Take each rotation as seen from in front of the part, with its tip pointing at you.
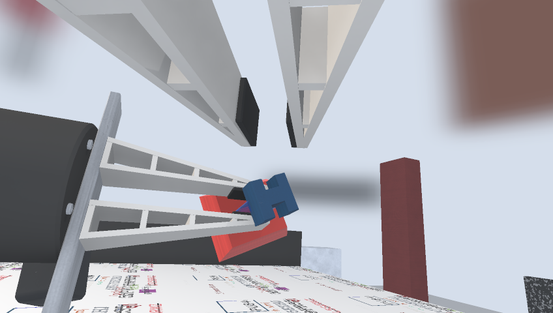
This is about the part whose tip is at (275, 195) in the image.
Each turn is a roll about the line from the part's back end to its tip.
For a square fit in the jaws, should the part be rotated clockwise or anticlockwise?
Clockwise
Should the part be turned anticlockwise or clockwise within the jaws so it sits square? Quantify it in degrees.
Clockwise, 22°
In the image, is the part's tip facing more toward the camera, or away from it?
Toward
